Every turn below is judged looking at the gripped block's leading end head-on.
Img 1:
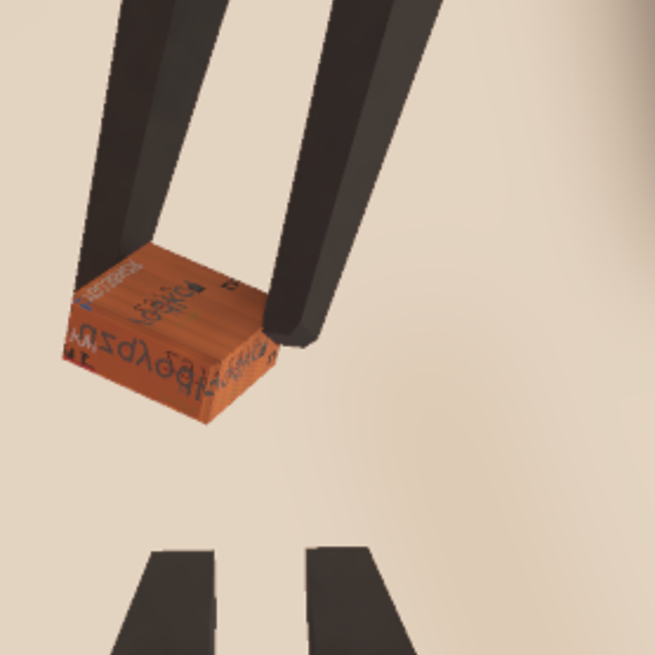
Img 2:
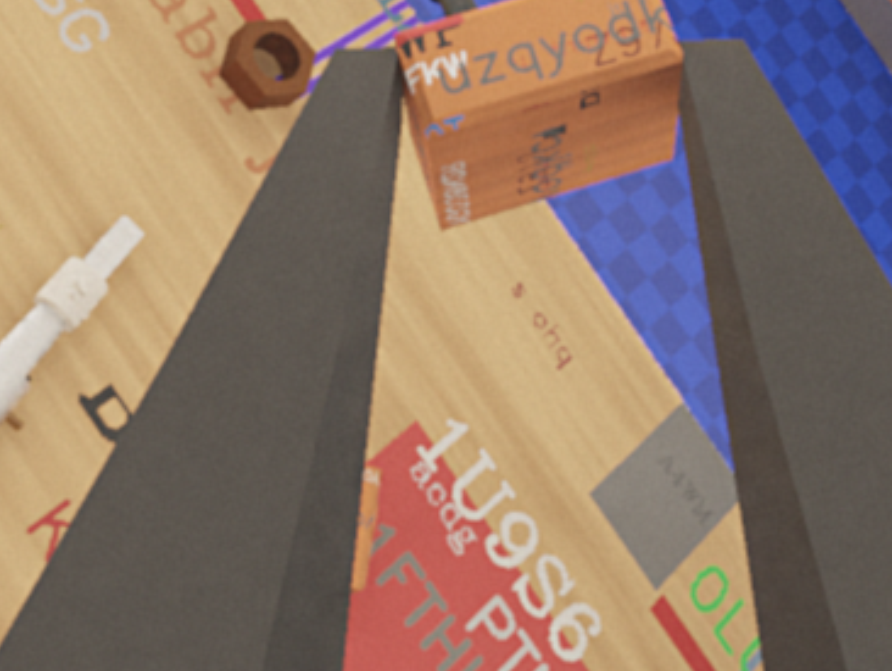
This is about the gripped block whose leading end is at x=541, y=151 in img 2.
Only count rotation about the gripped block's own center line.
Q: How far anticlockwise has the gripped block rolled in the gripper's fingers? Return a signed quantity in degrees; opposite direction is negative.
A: -16.9
